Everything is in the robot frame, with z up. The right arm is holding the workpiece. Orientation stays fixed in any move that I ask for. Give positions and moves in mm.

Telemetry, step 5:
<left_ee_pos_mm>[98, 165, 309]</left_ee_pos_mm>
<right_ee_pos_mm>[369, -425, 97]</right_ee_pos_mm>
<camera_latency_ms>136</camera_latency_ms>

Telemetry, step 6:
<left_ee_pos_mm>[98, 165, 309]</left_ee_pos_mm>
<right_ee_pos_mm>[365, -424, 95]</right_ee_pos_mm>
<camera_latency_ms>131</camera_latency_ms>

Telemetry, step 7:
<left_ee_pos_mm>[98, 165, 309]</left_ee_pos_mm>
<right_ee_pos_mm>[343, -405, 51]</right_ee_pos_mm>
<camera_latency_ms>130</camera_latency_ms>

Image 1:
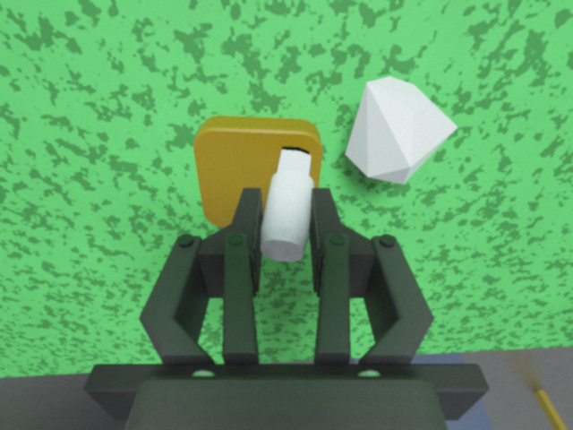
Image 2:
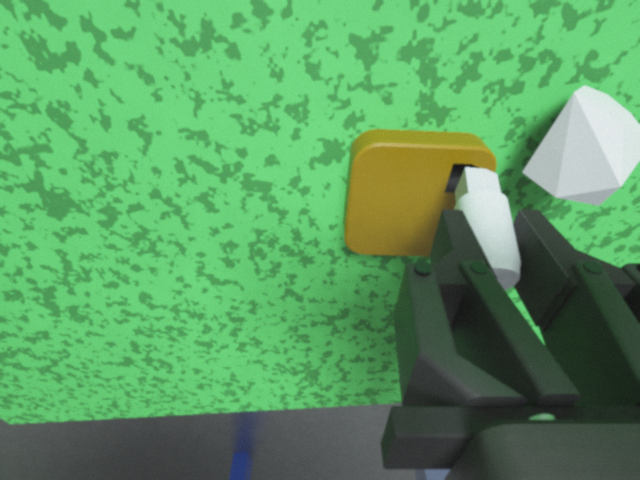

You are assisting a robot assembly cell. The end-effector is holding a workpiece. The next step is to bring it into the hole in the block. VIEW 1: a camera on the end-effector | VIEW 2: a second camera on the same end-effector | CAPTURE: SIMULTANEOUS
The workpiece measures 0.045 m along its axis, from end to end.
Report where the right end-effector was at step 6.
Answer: [365, -424, 95]
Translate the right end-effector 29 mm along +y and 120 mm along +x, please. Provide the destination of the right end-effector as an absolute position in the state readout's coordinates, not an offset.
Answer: [463, -376, 51]
